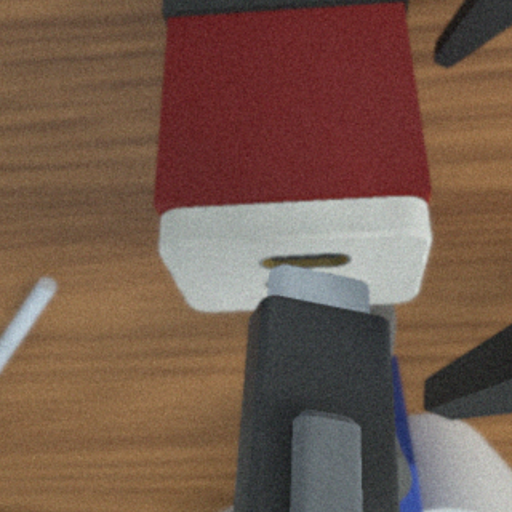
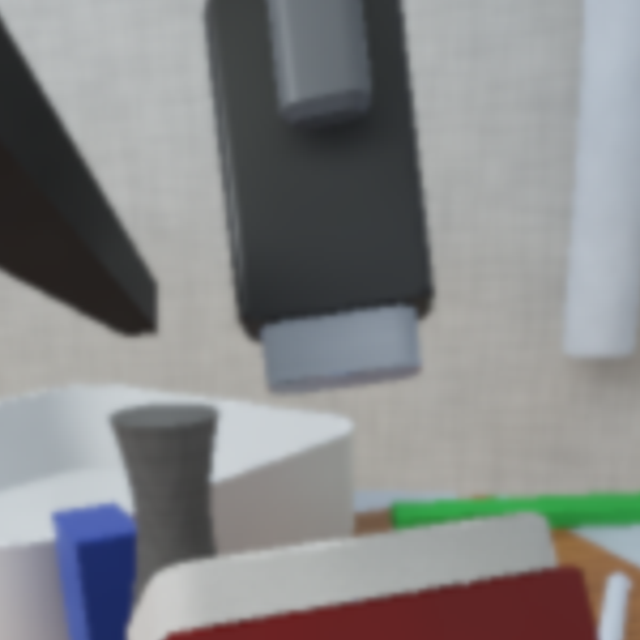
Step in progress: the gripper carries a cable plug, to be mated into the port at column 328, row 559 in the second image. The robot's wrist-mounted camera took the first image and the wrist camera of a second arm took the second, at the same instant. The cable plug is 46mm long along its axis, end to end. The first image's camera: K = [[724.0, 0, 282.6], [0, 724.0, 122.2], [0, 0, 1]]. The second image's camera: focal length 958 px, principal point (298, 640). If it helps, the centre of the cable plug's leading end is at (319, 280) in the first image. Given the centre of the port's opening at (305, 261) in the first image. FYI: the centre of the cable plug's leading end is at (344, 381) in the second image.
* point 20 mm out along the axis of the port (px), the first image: (309, 360)
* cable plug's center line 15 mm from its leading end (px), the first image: (318, 369)
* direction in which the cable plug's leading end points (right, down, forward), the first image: [0.04, -0.75, 0.66]
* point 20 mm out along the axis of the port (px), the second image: (297, 419)
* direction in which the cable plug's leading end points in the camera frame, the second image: [0.11, 0.99, 0.02]
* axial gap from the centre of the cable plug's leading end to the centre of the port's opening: 14 mm
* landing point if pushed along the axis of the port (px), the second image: (371, 501)
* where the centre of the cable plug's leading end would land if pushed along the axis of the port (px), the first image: (315, 205)

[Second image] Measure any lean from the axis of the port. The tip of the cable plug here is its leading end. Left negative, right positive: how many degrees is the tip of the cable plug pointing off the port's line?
-6.4°

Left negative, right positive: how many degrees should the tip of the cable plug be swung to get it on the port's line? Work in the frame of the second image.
6.4°

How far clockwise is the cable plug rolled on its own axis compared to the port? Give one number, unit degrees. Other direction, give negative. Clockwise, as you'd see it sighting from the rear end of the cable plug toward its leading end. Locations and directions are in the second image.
22.4

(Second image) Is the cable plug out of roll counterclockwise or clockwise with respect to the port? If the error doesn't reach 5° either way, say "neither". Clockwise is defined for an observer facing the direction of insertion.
clockwise

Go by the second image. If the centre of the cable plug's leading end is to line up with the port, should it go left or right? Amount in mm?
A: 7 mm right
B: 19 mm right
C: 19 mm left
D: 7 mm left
D

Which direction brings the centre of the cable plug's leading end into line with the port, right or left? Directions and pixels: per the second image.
left

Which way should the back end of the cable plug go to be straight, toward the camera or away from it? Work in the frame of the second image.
Away from the camera, by 7.6°.

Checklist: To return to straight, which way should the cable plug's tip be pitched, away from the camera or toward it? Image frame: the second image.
The tip should be pitched 7.6° toward the camera.

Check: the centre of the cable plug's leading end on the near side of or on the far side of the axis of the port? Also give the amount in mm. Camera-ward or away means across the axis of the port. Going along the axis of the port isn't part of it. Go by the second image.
26 mm to the near side
